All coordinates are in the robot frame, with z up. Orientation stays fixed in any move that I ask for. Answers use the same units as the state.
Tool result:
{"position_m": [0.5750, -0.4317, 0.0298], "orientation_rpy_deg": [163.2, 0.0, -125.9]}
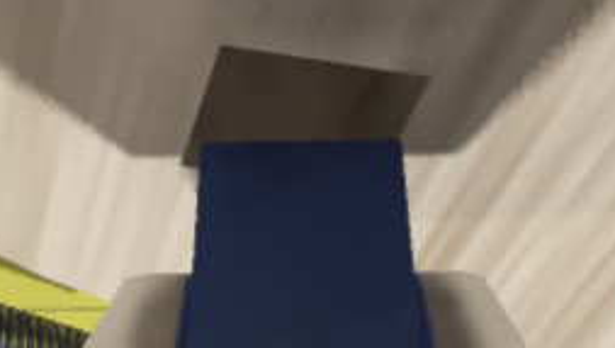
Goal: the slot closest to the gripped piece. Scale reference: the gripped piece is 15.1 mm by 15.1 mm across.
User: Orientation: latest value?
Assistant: [163.2, 0.0, -125.9]
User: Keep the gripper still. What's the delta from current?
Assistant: [0.0000, 0.0000, 0.0000]
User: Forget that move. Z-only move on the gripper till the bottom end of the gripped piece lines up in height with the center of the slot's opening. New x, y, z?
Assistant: [0.5750, -0.4317, 0.0280]
